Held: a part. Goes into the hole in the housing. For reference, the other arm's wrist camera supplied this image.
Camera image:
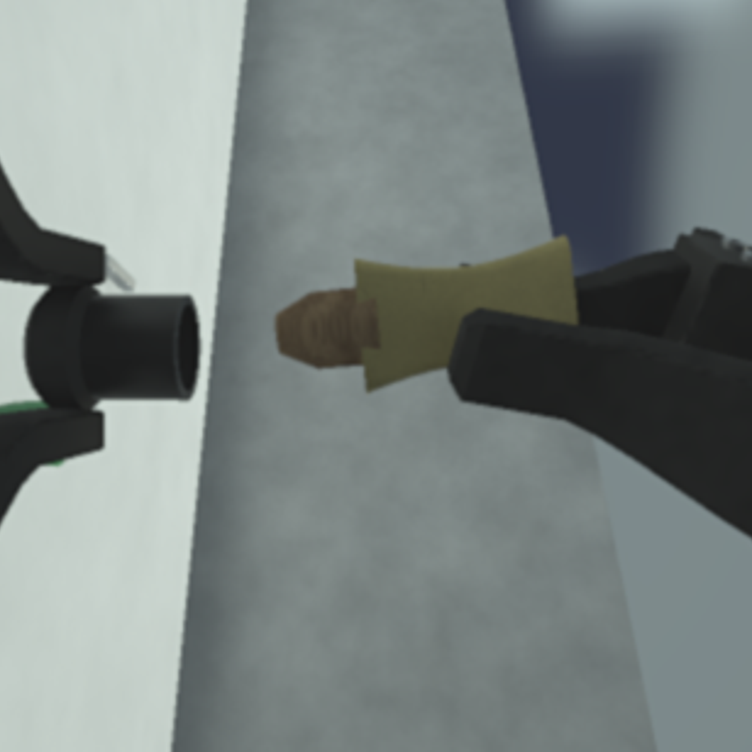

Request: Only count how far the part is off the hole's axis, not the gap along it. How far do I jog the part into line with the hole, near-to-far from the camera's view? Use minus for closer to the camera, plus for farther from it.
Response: -4.6 mm

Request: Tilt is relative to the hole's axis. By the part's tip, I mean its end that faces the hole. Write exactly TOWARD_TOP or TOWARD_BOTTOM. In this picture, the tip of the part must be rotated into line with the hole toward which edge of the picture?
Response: TOWARD_TOP

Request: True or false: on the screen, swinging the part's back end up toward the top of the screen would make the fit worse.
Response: True

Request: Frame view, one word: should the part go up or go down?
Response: down
